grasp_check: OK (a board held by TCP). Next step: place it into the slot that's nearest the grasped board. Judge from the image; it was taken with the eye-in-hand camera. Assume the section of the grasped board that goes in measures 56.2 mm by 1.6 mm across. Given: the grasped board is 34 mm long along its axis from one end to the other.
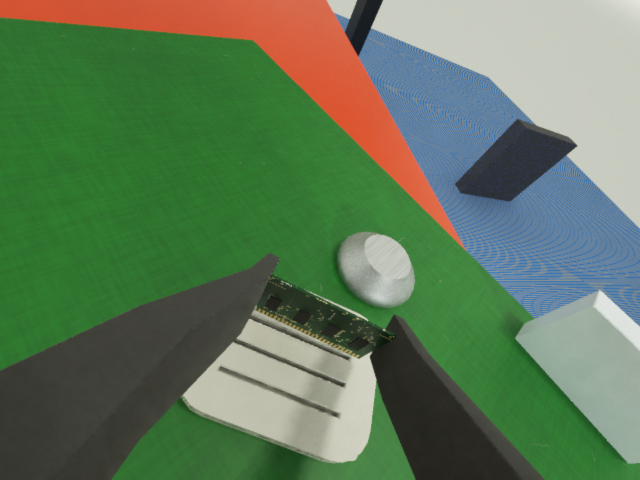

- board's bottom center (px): (307, 333)
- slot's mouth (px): (298, 336)
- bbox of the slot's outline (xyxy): [244, 312, 349, 360]
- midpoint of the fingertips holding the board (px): (326, 309)
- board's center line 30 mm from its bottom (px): (331, 310)
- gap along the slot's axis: 4.1 mm
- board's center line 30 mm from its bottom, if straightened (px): (331, 307)
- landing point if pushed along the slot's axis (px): (305, 336)

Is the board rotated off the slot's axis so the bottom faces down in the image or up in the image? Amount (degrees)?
up, 2 deg

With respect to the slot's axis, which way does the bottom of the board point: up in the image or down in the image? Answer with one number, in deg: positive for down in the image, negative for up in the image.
-2

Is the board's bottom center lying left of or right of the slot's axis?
right

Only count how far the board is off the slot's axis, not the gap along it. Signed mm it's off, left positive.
-3.3 mm

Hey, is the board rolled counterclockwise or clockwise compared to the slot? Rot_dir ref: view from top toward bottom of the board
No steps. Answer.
clockwise

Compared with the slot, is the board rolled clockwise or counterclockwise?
clockwise
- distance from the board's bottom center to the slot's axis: 3.4 mm
